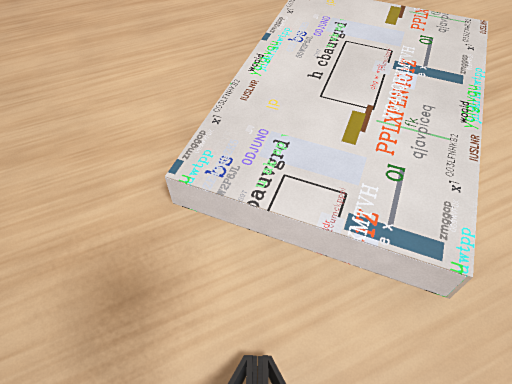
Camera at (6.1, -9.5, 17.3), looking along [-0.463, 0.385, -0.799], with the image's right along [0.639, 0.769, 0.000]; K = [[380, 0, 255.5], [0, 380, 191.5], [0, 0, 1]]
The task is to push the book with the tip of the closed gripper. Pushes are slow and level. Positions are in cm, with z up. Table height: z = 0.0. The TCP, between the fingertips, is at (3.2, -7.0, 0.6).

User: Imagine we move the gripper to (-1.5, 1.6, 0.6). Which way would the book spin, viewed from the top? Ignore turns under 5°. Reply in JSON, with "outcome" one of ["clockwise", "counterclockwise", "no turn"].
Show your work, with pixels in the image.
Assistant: The push goes from (257, 362) to (323, 186).
In the image, it goes mostly up.
The center of mass is at (353, 99). Projected to the push's height, it's at (351, 106).
The push's line passes through the center of mass.
Pushing up, through the center of mass, slides it with almost no turn.
Answer: {"outcome": "no turn"}
